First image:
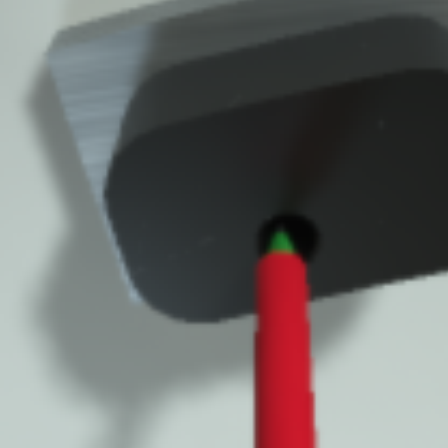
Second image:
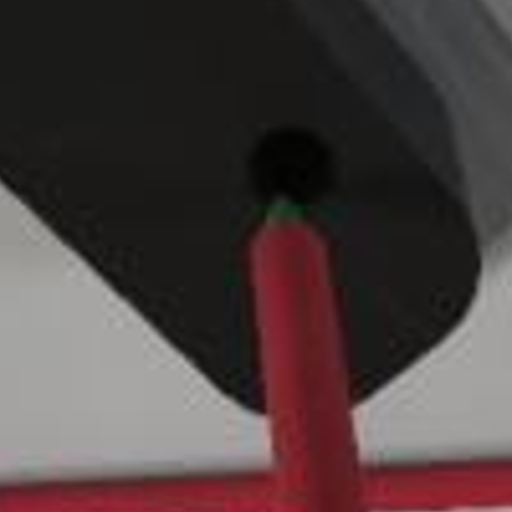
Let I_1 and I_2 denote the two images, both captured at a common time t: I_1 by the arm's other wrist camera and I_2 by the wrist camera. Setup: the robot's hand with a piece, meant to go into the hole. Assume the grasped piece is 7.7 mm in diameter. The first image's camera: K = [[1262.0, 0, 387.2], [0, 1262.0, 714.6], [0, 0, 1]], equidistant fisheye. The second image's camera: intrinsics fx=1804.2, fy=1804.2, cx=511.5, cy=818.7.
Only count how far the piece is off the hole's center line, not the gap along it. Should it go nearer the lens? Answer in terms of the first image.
No

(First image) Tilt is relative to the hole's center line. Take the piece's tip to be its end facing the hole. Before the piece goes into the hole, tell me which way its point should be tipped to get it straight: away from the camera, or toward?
Away

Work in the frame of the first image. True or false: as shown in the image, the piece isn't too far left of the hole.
False

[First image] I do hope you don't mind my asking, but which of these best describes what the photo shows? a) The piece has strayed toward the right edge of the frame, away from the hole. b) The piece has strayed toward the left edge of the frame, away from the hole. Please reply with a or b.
b
